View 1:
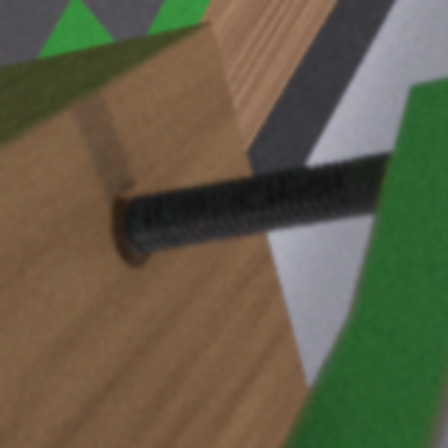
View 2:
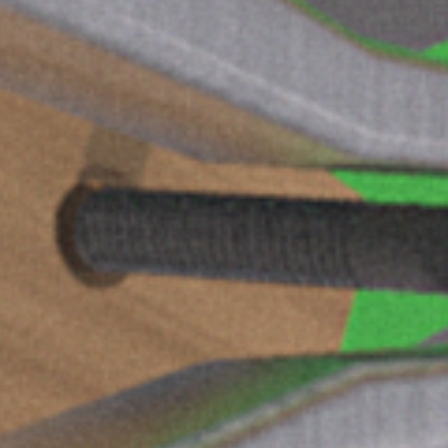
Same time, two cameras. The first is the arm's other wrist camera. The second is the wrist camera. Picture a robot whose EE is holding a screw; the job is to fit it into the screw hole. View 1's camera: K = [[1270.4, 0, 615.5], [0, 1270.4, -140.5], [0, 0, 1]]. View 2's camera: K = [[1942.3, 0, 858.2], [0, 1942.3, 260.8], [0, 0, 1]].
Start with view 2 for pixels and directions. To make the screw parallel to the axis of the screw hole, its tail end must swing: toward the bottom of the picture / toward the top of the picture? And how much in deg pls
2° up
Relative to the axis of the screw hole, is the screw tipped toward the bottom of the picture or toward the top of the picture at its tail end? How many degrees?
2° down
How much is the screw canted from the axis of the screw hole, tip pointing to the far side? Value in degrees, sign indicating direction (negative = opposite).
-1
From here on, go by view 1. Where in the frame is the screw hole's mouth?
(133, 224)
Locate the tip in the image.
(136, 224)
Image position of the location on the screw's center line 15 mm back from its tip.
(281, 199)
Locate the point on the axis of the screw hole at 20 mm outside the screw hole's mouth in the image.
(324, 186)
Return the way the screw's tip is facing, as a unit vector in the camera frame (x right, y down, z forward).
[-0.98, 0.19, 0.09]
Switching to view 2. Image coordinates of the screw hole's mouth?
(101, 227)
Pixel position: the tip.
(104, 228)
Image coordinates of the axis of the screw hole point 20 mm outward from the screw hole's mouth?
(339, 230)
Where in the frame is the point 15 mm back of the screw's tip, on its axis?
(281, 239)
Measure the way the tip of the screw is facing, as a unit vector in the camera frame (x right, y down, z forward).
[-0.92, -0.05, 0.38]
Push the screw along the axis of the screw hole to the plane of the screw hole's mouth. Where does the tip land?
(101, 228)
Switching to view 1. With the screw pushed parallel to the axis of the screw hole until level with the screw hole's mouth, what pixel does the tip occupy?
(134, 225)
